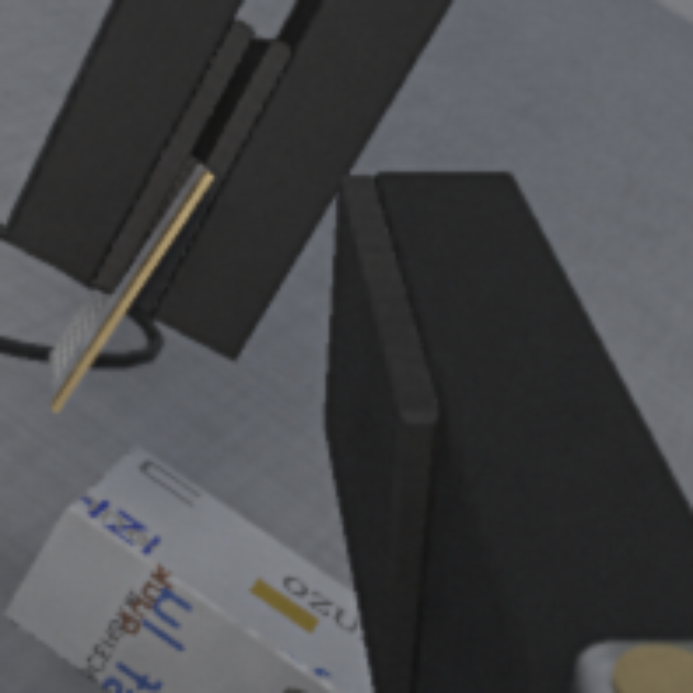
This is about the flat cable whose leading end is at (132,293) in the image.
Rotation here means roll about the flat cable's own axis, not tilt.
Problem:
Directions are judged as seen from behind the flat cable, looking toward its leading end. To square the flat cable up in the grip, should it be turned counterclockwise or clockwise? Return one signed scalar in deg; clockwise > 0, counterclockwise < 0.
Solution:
5
